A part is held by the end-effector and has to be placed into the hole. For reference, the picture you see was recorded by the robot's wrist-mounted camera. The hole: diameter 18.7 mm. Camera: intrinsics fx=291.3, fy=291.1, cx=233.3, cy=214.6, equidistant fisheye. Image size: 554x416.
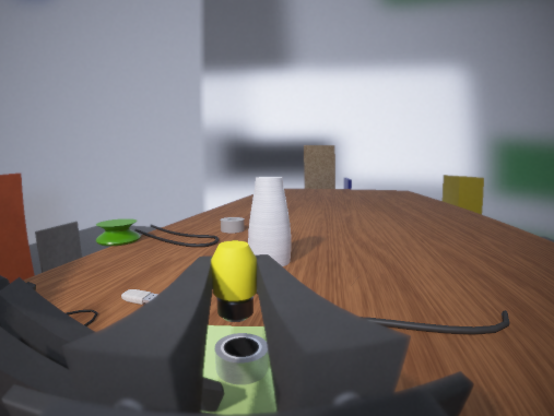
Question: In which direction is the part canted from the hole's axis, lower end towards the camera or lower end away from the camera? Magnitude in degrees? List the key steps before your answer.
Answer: If it were straight, the part would be seen about 61° from end-on
It's seen about 61° from end-on
Its top leans 61 - 61 = 0°
=> 0°
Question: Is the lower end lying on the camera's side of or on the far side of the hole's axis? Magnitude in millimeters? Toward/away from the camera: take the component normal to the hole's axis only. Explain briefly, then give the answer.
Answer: Lower end at [235, 316], hole at [241, 346]
Gap along the axis ≈ 18.1 mm
Pushed straight in, it lands at [236, 345]
Its miss has a component of 2.0 px away from the camera
Scale that way ≈ 1.05 px/mm
Offset = 2.0 / 1.05 = 1.9 mm
=> Far side, 1.9 mm
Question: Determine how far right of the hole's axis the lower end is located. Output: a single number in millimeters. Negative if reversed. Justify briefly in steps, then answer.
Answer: Lower end at [235, 316], hole at [241, 346]
Gap along the axis ≈ 18.1 mm
Pushed straight in, it lands at [236, 345]
Its miss has a component of 4.7 px left
Scale that way ≈ 1.9 px/mm
Offset = 4.7 / 1.9 = 2.5 mm
=> -2.5
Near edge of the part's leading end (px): [235, 322]
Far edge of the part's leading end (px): [235, 310]
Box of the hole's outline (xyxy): [223, 337, 258, 357]
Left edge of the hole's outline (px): [223, 347]
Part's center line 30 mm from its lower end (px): [233, 260]
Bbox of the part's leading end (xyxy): [223, 310, 248, 322]
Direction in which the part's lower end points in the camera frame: [0.03, 0.99, 0.16]
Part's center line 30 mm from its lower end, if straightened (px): [233, 260]
